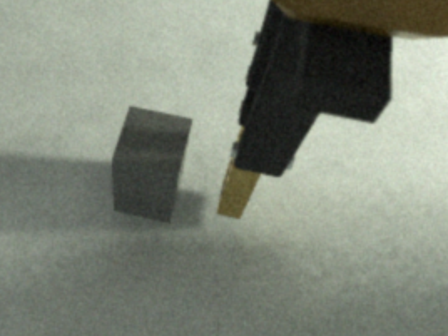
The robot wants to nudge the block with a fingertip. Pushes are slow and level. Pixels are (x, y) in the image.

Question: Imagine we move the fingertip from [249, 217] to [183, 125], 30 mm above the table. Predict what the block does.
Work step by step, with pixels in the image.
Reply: In the image, it goes mostly up.
The center of mass is at [150, 167]. Projected to the push's height, it's at [152, 152].
The push's line passes right of the center of mass.
Pushing up, right of the center of mass, turns it counterclockwise.
Answer: It slides, and turns counterclockwise by about 25° (seen from above).
